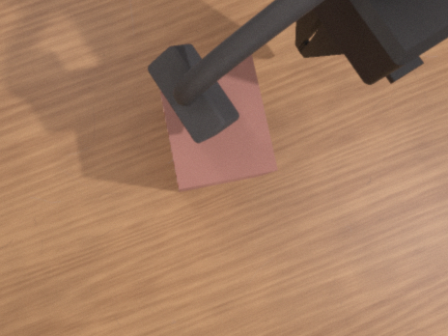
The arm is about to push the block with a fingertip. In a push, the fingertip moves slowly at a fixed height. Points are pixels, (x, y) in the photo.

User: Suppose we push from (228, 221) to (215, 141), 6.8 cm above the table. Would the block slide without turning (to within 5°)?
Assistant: Yes

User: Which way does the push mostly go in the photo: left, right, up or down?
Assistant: up
